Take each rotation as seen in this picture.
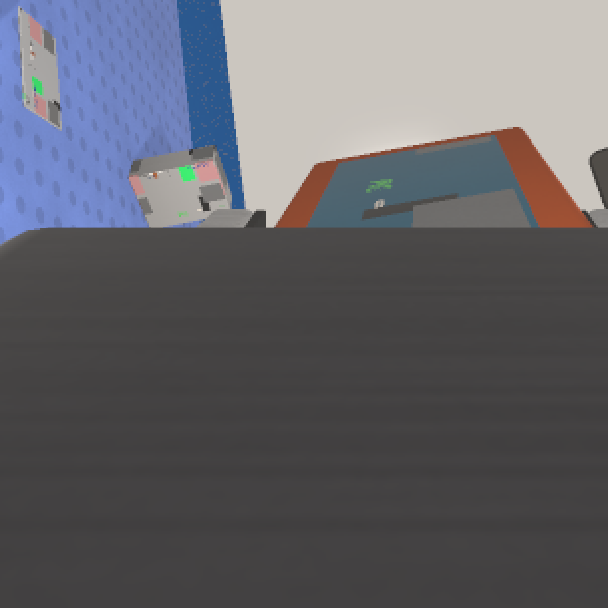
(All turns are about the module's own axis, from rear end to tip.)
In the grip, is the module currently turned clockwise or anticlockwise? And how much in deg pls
Anticlockwise, 10 deg
